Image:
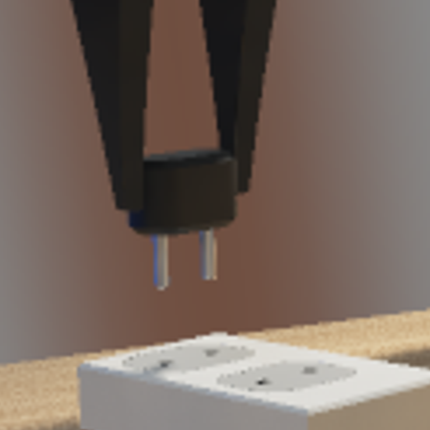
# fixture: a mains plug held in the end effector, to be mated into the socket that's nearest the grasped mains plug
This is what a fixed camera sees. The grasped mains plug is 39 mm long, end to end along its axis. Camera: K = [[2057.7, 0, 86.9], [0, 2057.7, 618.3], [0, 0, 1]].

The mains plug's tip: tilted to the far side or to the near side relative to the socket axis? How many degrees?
0 deg
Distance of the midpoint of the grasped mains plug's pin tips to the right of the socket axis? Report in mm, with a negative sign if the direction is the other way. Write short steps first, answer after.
Tip at (185, 282), socket at (188, 357)
Gap along the axis ≈ 23.6 mm
Pushed straight in, it lands at (188, 357)
Its miss has a component of 0.4 px left
Scale that way ≈ 3.19 px/mm
Offset = 0.4 / 3.19 = 0.1 mm
Answer: -0.1
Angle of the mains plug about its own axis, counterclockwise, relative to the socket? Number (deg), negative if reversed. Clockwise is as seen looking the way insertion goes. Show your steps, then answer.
Across its tip, its midline runs from (156, 287) to (213, 277)
Matched to the socket, that would run from (156, 287) to (213, 277)
So it's rolled about 0°
Answer: 0
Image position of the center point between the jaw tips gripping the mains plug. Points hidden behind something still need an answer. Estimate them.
(184, 202)
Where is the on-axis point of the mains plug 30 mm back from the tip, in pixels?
(181, 184)
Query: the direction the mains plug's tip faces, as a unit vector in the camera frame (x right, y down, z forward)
[0.05, 0.95, 0.32]
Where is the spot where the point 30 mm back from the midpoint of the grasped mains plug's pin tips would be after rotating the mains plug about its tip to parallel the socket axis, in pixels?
(181, 184)
